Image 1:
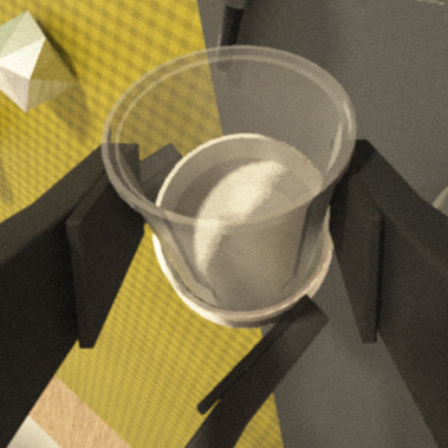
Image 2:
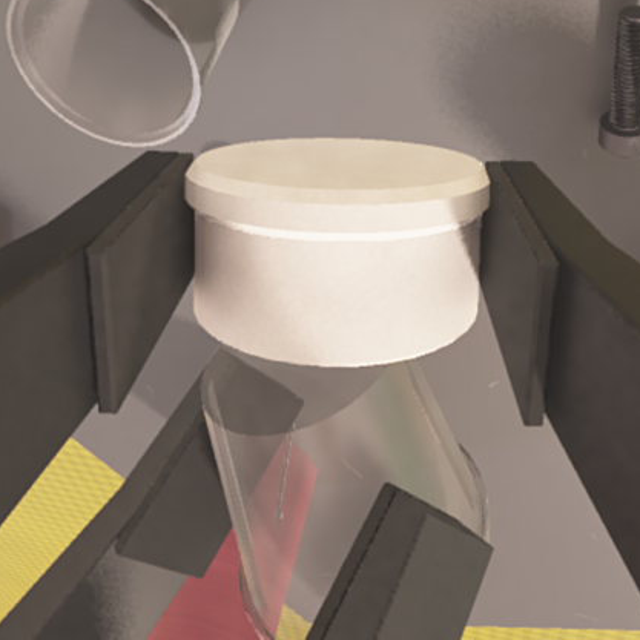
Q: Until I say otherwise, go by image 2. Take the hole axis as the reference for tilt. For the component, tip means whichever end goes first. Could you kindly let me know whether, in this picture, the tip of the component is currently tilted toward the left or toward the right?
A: The tip is tilted toward the left.
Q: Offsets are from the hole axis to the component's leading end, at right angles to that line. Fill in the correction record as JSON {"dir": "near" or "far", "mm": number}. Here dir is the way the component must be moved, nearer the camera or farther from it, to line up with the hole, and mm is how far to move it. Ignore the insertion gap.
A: {"dir": "far", "mm": 4.0}
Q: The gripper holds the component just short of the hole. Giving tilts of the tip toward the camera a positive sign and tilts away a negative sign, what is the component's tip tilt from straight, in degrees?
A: +12.4°
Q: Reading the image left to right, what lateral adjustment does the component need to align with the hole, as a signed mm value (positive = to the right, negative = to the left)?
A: +6.1 mm
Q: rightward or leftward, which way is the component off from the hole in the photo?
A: leftward
